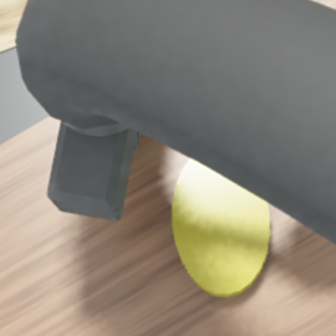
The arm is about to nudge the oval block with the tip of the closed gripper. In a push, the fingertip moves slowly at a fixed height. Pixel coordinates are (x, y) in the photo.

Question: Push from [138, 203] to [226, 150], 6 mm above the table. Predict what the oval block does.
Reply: It slides, and turns clockwise by about 35° (seen from above).
